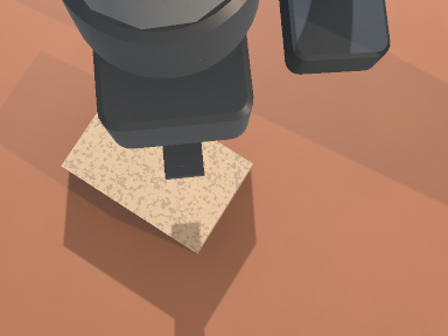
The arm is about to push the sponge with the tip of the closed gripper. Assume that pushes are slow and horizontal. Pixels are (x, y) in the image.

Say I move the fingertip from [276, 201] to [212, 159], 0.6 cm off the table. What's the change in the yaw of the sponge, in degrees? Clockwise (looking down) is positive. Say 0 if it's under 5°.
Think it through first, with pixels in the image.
In the image, it goes mostly left.
The center of mass is at [158, 167].
The push's line passes above the center of mass.
Pushing left, above the center of mass, turns it counterclockwise.
Answer: -17
